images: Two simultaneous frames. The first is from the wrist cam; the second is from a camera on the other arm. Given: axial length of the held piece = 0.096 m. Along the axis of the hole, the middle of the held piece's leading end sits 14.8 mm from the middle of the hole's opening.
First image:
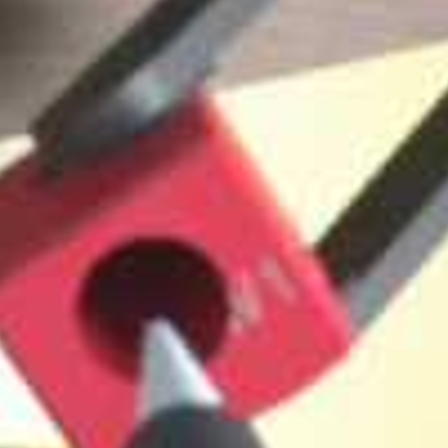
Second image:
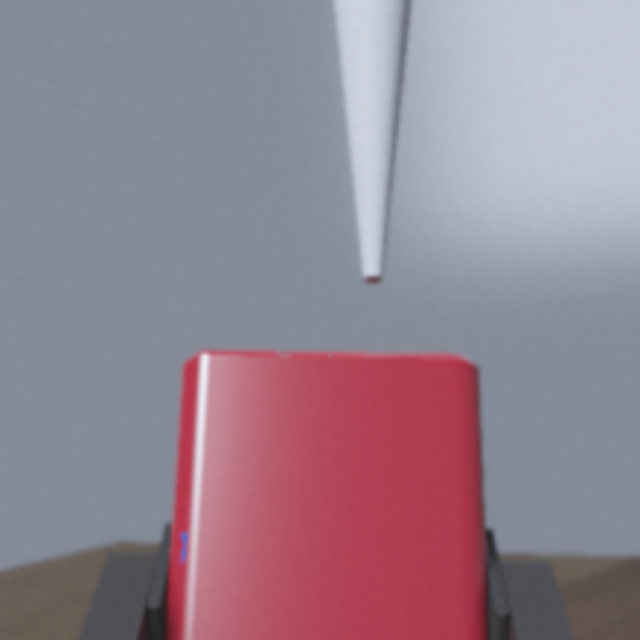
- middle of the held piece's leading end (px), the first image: (158, 331)
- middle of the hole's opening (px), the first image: (153, 311)
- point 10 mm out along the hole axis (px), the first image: (161, 340)
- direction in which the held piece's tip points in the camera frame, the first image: [-0.10, -0.20, 0.98]
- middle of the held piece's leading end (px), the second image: (373, 279)
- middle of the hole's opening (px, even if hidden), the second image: (349, 422)
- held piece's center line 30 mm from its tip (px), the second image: (373, 33)
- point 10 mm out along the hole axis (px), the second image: (350, 326)
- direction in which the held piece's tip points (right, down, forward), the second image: [-0.02, 0.84, -0.54]
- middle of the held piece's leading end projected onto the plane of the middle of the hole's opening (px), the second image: (373, 419)
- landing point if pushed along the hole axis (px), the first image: (147, 288)
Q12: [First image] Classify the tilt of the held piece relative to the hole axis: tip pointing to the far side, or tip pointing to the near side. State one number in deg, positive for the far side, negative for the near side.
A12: 0.0
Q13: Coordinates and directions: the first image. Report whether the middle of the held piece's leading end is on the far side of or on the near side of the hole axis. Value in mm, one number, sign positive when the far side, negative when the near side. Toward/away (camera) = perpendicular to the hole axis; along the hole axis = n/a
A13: -2.2
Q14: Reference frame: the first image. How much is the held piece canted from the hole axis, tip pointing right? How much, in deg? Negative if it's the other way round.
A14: 0.0
